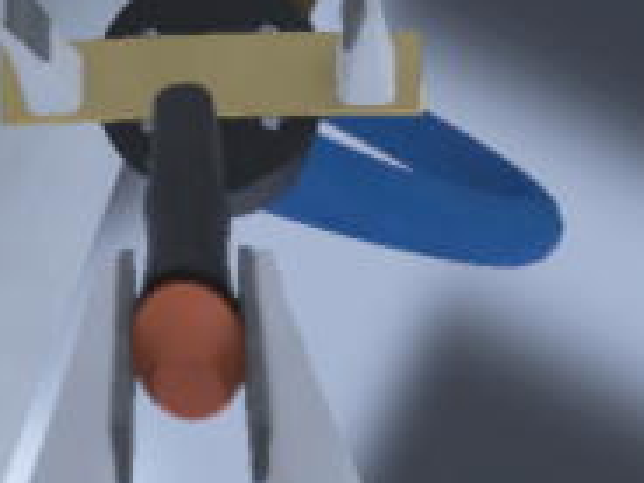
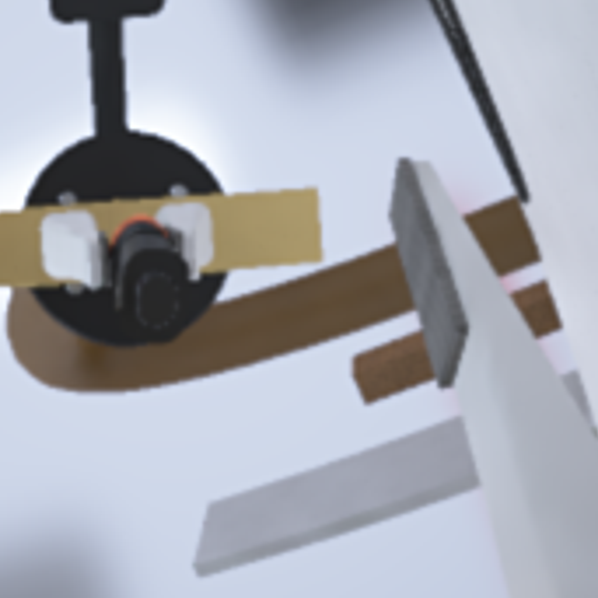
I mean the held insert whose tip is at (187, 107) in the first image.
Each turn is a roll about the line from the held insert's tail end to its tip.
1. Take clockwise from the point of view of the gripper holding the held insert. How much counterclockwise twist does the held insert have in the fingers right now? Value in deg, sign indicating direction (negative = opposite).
10
